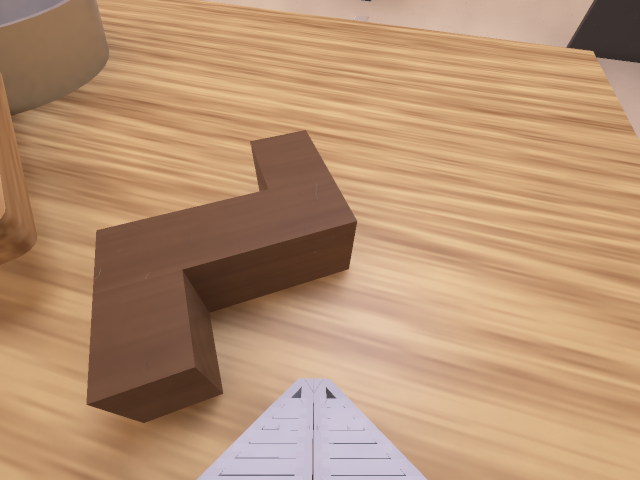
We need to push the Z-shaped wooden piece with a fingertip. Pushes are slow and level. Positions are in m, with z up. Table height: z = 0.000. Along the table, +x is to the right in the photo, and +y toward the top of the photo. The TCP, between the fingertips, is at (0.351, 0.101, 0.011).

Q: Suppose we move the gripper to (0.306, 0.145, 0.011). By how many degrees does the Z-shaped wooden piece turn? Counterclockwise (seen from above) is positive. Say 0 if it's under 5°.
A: -32

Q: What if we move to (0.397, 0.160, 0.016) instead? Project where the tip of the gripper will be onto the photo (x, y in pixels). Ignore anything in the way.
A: (430, 226)

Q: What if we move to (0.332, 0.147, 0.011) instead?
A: (265, 258)

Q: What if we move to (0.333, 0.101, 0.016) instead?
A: (251, 381)
